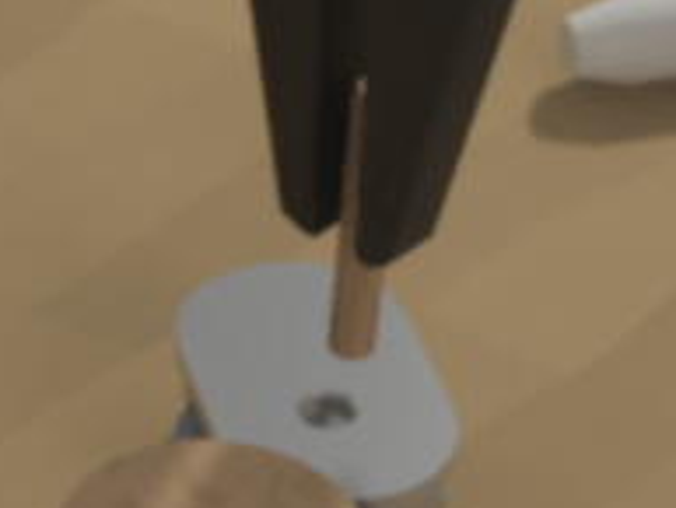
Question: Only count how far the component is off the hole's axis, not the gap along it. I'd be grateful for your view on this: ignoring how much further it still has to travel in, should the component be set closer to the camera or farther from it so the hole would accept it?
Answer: farther
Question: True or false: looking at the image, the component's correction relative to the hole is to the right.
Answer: False
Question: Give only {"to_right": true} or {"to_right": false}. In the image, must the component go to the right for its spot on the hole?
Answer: {"to_right": false}
